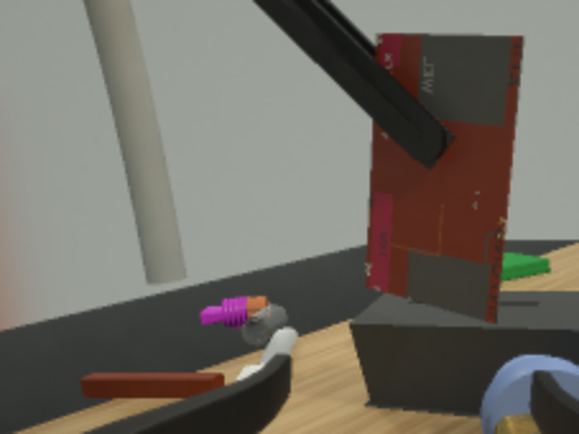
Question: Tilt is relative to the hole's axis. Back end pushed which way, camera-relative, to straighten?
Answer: Toward the camera.
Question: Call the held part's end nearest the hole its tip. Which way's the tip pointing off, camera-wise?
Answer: Toward the camera.
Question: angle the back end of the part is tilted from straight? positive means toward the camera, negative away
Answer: -4°
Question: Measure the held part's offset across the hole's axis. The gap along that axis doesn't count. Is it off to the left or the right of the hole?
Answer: left
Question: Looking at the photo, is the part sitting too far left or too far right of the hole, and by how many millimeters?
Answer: Too far left, 15.0 mm
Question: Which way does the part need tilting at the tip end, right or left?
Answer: Right
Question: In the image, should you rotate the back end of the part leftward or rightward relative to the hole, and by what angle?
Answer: Leftward, 16°
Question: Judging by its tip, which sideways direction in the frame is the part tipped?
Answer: Left
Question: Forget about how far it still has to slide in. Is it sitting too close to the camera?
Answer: Yes
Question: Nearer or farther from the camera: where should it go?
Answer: farther
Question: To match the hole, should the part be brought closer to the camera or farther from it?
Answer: Farther
